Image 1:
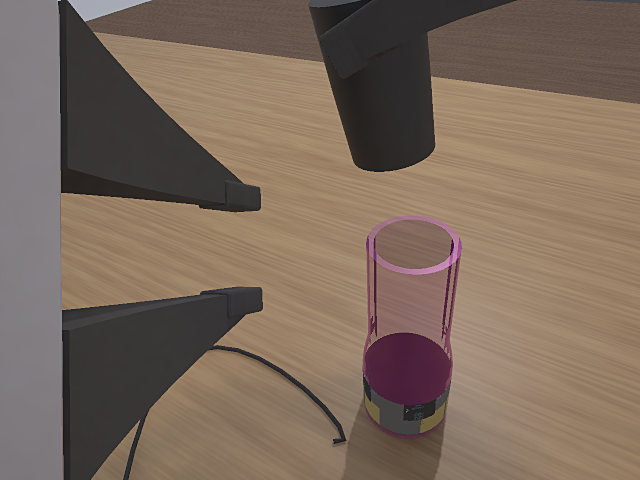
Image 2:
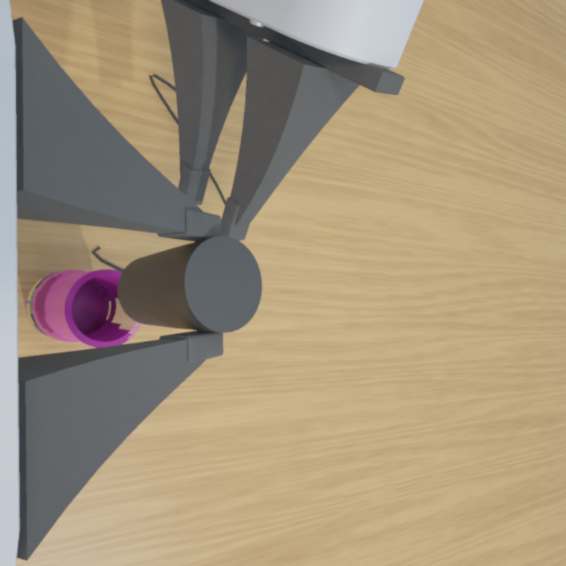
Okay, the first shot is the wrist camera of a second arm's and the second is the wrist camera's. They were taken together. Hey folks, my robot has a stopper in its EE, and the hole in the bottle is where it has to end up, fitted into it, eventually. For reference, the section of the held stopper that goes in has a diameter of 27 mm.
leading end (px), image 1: [393, 151]
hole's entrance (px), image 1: [413, 242]
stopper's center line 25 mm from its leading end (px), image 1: [378, 67]
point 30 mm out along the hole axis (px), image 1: [417, 167]
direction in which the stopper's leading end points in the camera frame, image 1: [0.25, 0.80, 0.55]
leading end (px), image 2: [149, 290]
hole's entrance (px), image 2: [106, 308]
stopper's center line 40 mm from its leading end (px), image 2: [216, 284]
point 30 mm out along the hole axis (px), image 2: [128, 310]
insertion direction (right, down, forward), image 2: [-0.55, 0.03, 0.83]
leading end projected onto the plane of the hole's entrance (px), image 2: [119, 291]
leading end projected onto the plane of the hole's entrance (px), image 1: [391, 250]

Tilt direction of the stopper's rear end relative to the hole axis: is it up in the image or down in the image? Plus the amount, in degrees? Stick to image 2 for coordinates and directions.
up, 2°

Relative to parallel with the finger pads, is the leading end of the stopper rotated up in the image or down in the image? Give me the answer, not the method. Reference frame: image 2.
down

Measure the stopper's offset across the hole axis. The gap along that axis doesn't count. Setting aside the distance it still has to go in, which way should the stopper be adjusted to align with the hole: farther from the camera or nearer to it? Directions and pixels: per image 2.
Nearer

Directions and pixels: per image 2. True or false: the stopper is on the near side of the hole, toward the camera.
False

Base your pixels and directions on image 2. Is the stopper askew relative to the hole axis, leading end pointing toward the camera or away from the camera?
toward

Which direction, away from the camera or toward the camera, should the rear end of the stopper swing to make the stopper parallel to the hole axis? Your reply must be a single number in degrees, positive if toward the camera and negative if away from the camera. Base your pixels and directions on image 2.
10

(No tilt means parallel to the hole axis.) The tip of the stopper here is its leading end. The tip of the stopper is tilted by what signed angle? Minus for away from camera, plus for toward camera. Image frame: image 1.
+2°

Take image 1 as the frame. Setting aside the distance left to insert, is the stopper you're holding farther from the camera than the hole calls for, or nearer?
Nearer
